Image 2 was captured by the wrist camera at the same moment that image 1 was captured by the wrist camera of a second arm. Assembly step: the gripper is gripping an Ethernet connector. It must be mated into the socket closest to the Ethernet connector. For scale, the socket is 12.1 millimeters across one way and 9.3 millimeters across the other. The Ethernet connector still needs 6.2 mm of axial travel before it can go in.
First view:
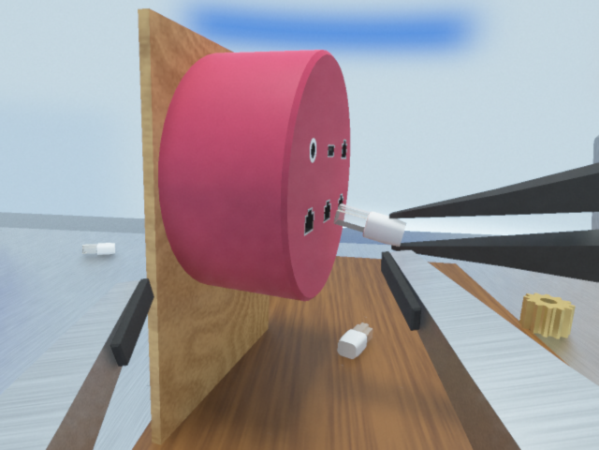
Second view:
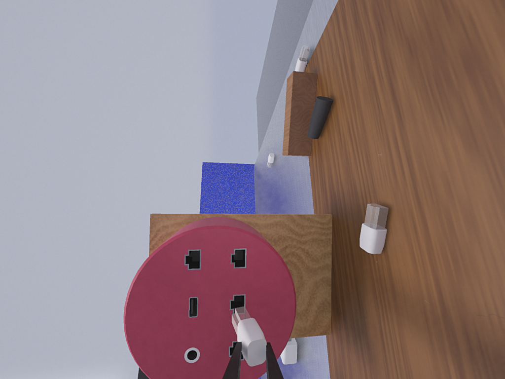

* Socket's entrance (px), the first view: (327, 212)
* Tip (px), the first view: (337, 215)
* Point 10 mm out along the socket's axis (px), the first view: (346, 214)
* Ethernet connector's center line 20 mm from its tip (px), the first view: (376, 226)
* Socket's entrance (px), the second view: (239, 304)
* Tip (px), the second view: (239, 315)
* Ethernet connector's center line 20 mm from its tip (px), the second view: (249, 335)
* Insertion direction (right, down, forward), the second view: [-0.15, 0.02, 0.99]
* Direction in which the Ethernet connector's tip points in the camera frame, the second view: [-0.33, 0.02, 0.94]
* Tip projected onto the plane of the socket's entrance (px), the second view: (238, 310)
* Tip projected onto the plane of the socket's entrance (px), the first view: (325, 213)
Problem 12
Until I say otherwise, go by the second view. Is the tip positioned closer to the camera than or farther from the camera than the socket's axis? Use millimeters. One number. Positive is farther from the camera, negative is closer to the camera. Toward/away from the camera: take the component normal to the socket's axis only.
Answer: 4.2
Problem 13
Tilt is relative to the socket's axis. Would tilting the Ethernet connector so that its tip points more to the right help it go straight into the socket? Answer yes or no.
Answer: yes
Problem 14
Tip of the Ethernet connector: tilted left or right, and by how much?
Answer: Left by 11°
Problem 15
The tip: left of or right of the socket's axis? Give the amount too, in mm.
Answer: 0.7 mm left
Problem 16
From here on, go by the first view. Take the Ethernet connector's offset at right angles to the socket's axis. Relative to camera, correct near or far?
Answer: Far
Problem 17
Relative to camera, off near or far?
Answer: Near
